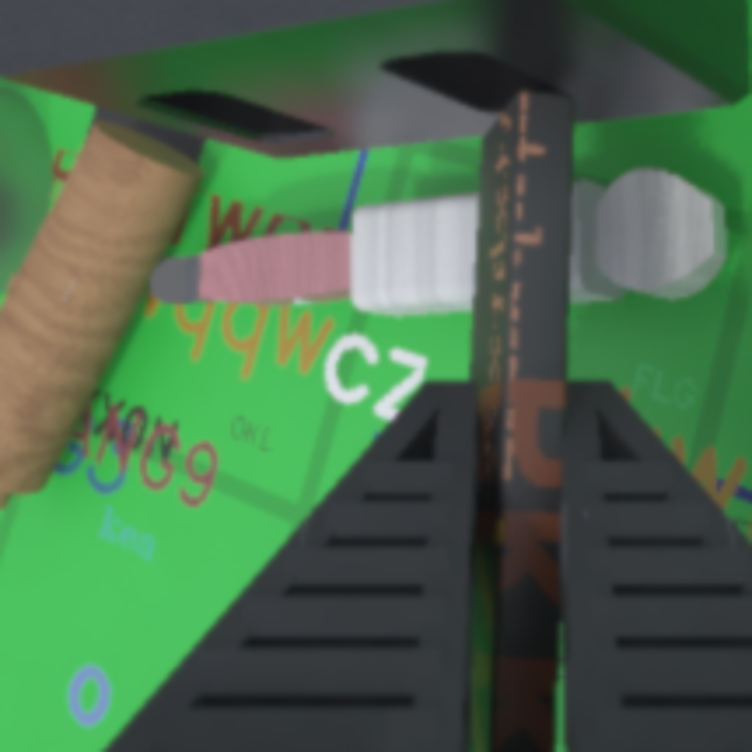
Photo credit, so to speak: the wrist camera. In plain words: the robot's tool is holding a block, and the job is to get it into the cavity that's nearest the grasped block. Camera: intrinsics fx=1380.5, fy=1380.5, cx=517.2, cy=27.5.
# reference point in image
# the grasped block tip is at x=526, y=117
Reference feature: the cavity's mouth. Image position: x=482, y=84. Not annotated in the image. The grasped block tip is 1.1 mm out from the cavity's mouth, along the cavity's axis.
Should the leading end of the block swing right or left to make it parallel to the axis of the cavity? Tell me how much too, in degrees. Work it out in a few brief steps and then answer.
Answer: Leading end at x=526, y=117
50 mm back along its center line: x=504, y=643
If it were straight, that would be at x=527, y=640
The difference has a component of 23.1 px left
At about 10.85 px/mm, that's 23.1 / 10.85 = 2.1 mm
Its rear end leans asin(2.1 / 50) = 2° that way, so its leading end points right
Answer: Left, 2°
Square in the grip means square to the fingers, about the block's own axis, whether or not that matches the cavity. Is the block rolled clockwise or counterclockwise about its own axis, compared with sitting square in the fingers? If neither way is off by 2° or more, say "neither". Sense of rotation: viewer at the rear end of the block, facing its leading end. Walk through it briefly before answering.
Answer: Across its leading end, its midline runs from x=498, y=114 to x=553, y=120
Square in the fingers, that would run from x=497, y=116 to x=554, y=118
So it's rolled about 13° clockwise
Answer: Clockwise
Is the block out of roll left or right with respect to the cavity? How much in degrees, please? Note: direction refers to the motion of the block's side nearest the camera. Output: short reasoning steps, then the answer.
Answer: Across its leading end, its midline runs from x=498, y=114 to x=553, y=120
Matched to the cavity, that would run from x=501, y=120 to x=551, y=114
So it's rolled about 41° right
Answer: Right, 41°
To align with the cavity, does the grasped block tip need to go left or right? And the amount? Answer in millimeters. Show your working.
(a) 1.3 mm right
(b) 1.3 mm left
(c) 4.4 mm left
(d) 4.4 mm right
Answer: Leading end at x=526, y=117, cavity at x=482, y=84
Gap along the axis ≈ 1.1 mm
Pushed straight in, it lands at x=526, y=107
Its miss has a component of 43.7 px right
Scale that way ≈ 9.92 px/mm
Offset = 43.7 / 9.92 = 4.4 mm
Answer: c
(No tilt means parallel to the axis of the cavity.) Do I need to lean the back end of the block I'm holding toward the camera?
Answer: No.
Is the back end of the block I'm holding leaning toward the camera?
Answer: Yes.
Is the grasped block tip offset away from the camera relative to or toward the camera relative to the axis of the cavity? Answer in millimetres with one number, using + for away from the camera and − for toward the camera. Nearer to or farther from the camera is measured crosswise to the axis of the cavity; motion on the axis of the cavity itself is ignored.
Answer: 9.2
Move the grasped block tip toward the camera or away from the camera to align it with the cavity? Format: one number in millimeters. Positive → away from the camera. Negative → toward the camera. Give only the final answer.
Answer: -9.2
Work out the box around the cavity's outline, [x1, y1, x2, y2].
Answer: [387, 52, 569, 112]
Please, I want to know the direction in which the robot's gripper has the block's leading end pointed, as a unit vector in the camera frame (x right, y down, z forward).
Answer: [0.04, -0.94, 0.35]
